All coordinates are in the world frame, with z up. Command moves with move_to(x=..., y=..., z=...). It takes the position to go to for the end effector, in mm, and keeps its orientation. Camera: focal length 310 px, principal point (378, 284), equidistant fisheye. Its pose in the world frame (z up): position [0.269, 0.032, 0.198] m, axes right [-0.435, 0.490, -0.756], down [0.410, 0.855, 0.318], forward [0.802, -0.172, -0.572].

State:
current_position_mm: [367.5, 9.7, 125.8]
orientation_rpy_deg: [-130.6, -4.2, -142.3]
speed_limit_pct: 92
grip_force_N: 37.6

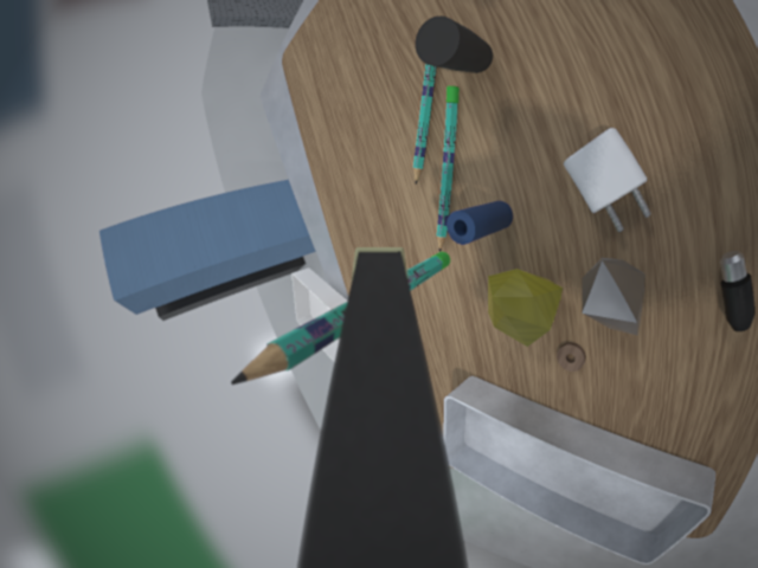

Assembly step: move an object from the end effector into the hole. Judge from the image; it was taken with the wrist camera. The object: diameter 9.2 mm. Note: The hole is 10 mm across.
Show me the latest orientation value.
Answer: [-130.6, -4.2, -142.3]
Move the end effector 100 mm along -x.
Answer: move_to(x=267.5, y=9.7, z=125.8)
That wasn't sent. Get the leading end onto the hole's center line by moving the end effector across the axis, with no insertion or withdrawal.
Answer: move_to(x=358.4, y=-1.7, z=125.8)
